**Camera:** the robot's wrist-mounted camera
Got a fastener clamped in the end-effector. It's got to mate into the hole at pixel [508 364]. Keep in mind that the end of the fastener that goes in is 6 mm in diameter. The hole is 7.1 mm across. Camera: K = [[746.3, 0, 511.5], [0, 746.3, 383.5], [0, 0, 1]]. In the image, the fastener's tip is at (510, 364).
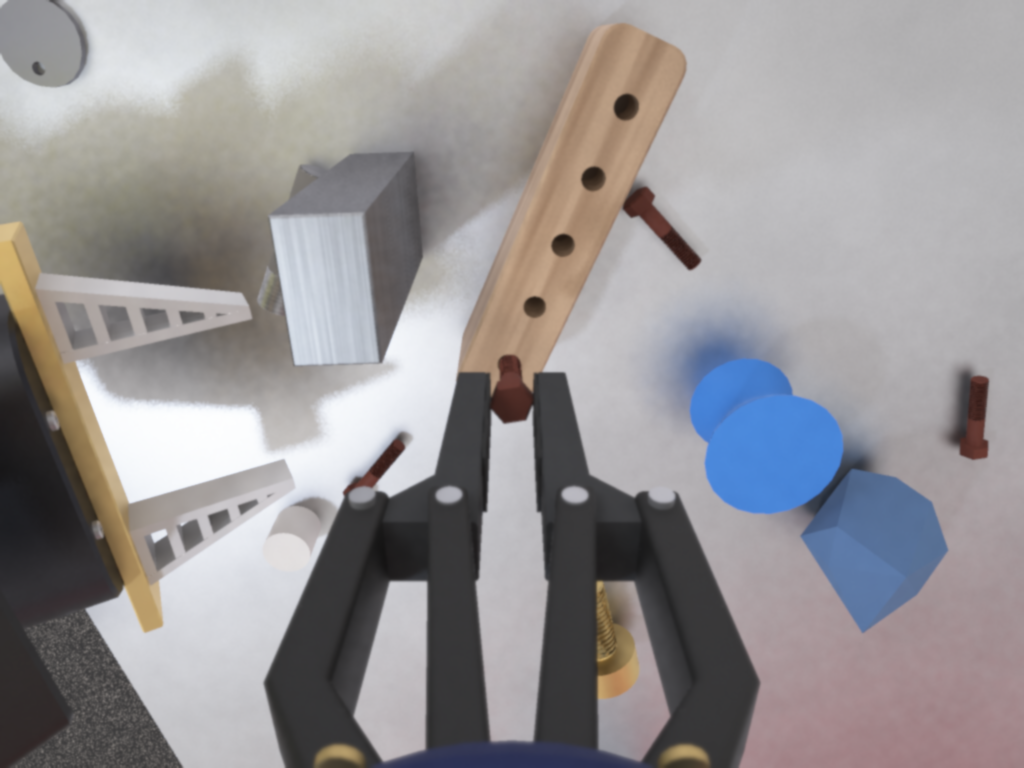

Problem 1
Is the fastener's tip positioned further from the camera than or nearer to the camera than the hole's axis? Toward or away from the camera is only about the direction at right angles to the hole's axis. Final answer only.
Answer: Nearer
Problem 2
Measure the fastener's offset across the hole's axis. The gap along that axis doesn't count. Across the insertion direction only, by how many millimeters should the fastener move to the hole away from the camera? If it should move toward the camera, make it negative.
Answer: +13 mm
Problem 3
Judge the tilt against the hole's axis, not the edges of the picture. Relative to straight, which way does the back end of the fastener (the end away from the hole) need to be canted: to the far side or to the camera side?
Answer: Far side
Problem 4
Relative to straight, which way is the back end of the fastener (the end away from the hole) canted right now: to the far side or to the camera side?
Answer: Camera side
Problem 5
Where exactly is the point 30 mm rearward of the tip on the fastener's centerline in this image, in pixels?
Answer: (511, 400)
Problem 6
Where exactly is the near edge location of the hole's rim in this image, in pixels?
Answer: (508, 354)
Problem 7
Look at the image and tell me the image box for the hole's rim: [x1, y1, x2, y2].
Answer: [497, 354, 519, 374]
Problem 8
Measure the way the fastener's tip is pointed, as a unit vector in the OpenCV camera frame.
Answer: [-0.01, -0.31, 0.95]
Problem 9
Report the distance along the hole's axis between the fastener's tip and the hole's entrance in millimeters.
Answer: 30 mm
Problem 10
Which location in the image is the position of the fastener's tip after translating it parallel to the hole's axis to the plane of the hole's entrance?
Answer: (510, 325)
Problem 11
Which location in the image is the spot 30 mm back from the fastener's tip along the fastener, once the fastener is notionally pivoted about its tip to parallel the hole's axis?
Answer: (510, 414)
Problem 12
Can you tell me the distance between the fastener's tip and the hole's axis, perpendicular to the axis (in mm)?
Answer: 13 mm
